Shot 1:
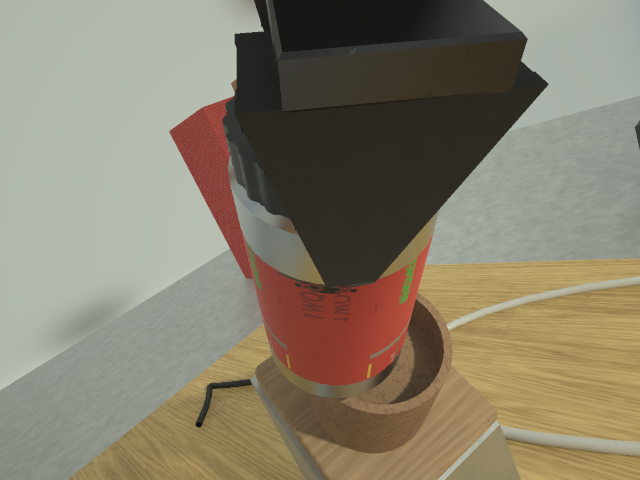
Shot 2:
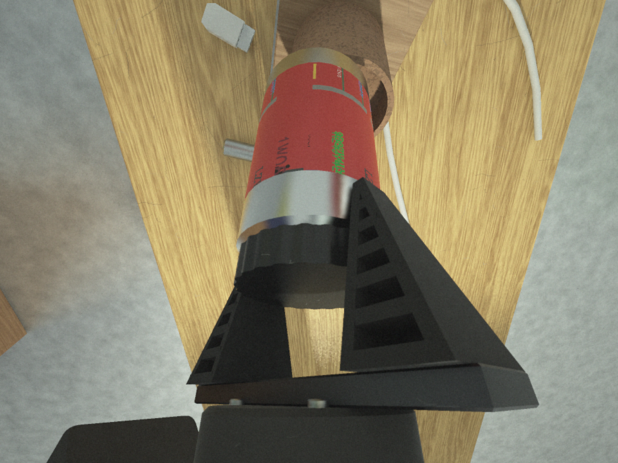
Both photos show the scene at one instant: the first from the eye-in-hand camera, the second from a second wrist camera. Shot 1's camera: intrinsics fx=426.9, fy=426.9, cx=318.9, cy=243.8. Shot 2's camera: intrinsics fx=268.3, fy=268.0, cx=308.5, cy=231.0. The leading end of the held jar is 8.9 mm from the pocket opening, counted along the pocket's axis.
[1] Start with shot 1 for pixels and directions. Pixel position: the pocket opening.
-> [377, 339]
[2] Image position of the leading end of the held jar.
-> [335, 334]
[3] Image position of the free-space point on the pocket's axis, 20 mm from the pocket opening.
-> [381, 315]
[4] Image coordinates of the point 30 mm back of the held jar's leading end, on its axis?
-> [335, 293]
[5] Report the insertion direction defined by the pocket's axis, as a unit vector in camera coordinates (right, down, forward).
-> [0.02, 0.64, 0.77]
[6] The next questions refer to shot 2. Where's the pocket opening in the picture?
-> [338, 110]
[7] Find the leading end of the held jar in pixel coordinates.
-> [316, 100]
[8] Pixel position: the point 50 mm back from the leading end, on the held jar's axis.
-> [314, 170]
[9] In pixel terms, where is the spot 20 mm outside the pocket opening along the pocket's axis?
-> [339, 134]
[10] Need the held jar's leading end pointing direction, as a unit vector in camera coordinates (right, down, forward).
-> [0.03, -0.87, 0.49]
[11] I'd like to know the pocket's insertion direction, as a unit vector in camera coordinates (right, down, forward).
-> [0.04, -0.87, 0.49]
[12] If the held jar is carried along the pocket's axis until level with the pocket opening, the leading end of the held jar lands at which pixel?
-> [316, 90]
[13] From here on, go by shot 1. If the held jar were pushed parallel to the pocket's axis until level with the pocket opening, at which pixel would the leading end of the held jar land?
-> [335, 344]
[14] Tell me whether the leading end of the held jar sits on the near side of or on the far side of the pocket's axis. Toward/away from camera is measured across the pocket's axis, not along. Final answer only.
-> near side
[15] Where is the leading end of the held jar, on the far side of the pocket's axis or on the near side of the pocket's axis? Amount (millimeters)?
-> near side, 4.7 mm
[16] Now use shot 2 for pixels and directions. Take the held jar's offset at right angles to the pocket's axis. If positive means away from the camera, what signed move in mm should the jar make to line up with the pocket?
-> +13.3 mm
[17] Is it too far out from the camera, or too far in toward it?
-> Too far in toward the camera, 13.3 mm.
